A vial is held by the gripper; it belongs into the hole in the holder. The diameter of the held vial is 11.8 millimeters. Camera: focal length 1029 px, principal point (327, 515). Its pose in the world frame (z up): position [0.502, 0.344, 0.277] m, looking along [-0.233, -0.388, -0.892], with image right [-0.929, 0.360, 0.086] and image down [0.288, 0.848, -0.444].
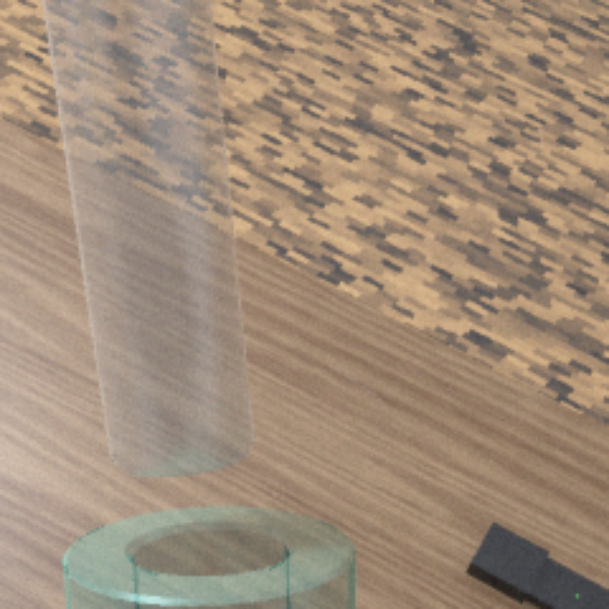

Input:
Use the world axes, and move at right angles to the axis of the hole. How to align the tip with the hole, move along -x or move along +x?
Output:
-x

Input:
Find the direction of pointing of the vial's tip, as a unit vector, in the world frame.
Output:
[0.13, 0.69, -0.71]
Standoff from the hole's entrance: 6.9 mm

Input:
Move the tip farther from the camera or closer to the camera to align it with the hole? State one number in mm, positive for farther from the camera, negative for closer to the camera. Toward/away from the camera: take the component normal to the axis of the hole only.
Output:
-2.6

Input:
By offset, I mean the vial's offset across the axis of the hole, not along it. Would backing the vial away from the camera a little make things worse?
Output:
Yes
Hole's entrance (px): (211, 546)

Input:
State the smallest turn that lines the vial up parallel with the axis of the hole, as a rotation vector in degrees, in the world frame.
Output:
[1, -3, -3]
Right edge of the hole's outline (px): (288, 543)
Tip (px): (184, 457)
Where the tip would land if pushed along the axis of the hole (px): (187, 537)

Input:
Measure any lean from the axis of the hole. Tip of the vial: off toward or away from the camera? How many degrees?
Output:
Away, 1.9°

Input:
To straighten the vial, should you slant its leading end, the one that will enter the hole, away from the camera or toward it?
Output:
toward
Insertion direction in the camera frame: [0.00, 0.96, 0.29]

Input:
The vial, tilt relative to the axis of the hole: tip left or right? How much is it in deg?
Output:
Right, 4.4°

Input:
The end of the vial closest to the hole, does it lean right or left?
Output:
It leans right.
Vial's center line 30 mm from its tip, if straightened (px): (167, 59)
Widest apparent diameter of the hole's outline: 157 px
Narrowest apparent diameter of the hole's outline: 50 px
